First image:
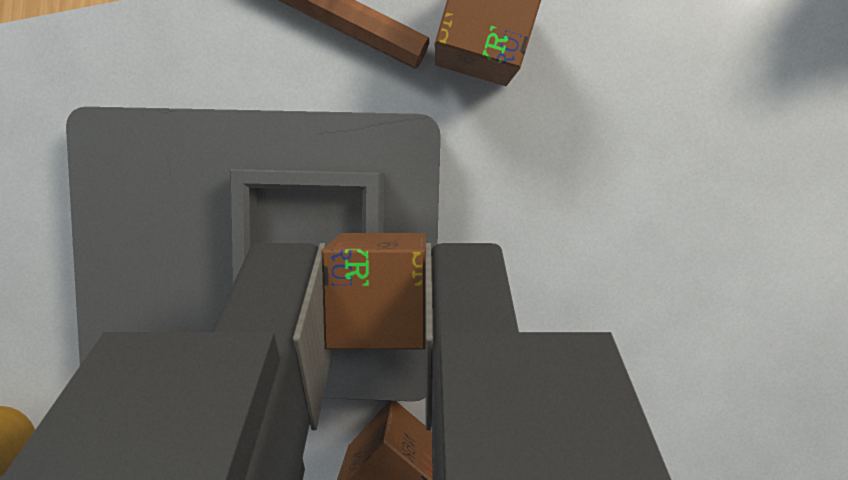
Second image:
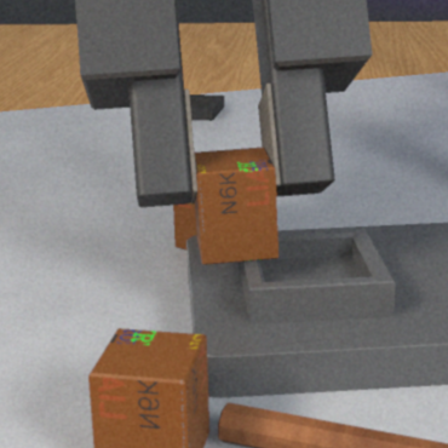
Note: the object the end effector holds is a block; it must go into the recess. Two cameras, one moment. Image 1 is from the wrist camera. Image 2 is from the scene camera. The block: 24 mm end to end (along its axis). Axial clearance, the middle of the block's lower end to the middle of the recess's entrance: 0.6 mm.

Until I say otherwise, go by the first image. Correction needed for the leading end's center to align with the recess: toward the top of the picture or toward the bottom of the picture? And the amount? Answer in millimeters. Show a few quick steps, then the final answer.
Leading end at [383, 273], recess at [304, 246]
Gap along the axis ≈ 0.6 mm
Pushed straight in, it lands at [384, 273]
Its miss has a component of 26.4 px toward the bottom of the picture
Scale that way ≈ 4.26 px/mm
Offset = 26.4 / 4.26 = 6.2 mm
Answer: Up, 6.2 mm
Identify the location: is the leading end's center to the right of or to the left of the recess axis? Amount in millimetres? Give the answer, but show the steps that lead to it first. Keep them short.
Leading end at [383, 273], recess at [304, 246]
Gap along the axis ≈ 0.6 mm
Pushed straight in, it lands at [384, 273]
Its miss has a component of 79.0 px to the right
Scale that way ≈ 4.29 px/mm
Offset = 79.0 / 4.29 = 18.4 mm
Answer: Right, 18.4 mm
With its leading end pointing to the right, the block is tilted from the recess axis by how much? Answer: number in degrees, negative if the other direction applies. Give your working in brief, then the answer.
Leading end at [383, 273]
20 mm back along its center line: [376, 295]
If it were straight, that would be at [373, 292]
The difference has a component of 2.6 px to the right
At about 5.16 px/mm, that's 2.6 / 5.16 = 0.5 mm
Its rear end leans asin(0.5 / 20) = 1° that way, so its leading end points to the left
Answer: -1
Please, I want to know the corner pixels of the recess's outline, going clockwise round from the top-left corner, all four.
[247, 187], [361, 190], [360, 303], [249, 300]
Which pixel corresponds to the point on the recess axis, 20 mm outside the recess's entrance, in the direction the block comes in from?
[278, 260]
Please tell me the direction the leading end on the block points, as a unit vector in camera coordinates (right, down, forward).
[0.00, -0.15, 0.99]
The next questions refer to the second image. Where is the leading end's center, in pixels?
[236, 248]
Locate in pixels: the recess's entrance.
[311, 255]
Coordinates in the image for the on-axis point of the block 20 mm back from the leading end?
[232, 174]
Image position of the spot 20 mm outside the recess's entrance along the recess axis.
[311, 181]
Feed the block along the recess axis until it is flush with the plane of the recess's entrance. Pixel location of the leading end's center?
[236, 250]
